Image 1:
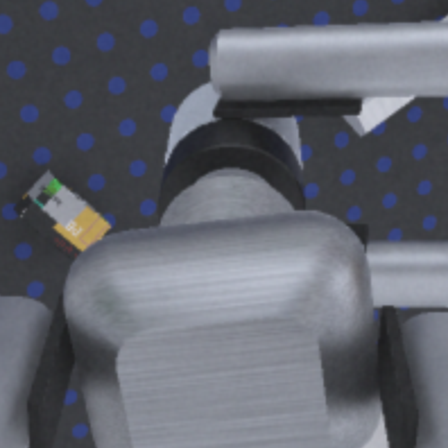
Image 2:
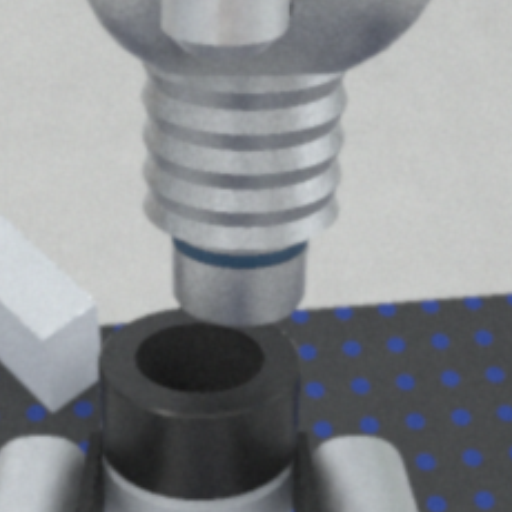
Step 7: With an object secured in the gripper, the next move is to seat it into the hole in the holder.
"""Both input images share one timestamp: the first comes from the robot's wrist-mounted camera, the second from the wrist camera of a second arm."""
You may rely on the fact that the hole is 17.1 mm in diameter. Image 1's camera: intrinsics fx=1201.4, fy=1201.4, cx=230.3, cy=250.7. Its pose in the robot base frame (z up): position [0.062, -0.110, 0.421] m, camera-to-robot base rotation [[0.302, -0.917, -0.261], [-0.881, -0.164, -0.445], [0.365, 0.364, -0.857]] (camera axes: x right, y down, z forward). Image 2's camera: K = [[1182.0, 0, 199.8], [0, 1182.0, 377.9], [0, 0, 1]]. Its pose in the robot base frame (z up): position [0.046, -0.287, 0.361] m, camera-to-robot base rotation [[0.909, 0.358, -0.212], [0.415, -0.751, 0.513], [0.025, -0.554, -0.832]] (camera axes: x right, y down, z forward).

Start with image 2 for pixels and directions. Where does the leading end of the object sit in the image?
[238, 293]

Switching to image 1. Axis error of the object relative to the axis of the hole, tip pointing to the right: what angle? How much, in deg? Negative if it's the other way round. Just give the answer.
0.0

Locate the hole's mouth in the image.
[231, 214]

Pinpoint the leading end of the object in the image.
[231, 212]

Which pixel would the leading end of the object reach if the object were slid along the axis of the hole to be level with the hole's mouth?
[232, 189]

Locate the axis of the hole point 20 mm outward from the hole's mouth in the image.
[229, 263]

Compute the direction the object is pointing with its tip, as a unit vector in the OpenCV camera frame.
[0.02, -0.44, 0.90]

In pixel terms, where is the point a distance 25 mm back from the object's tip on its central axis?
[229, 279]

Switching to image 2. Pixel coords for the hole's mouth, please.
[199, 356]

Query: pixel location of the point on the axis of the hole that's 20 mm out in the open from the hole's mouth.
[200, 218]

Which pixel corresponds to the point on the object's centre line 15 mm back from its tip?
[241, 184]

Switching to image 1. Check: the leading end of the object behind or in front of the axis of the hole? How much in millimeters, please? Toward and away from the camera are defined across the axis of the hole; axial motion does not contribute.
5 mm in front

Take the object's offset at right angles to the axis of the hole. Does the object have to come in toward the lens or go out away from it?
out

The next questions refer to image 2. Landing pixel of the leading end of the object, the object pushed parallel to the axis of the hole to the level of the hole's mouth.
[236, 359]
